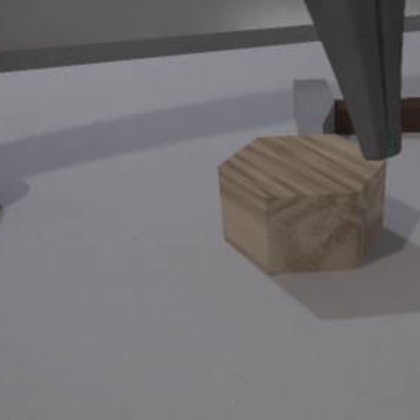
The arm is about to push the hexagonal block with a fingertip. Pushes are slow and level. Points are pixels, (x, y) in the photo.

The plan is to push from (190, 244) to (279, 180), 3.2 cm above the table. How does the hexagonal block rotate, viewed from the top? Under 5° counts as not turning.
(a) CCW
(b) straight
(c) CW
c
